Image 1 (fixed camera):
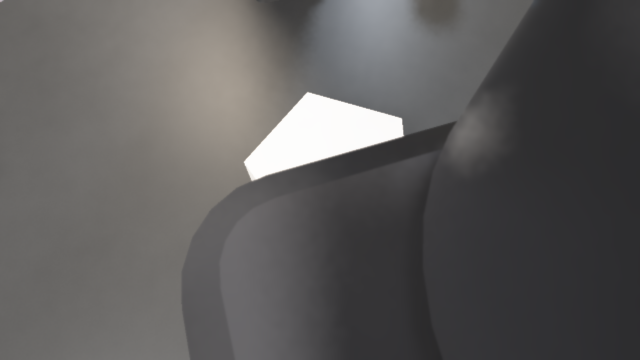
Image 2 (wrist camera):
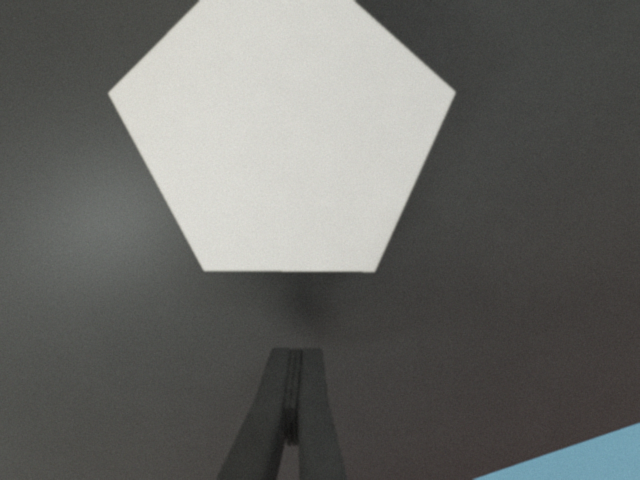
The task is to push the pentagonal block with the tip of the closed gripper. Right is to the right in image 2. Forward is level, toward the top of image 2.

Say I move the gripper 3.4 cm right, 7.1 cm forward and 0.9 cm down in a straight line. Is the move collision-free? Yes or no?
No
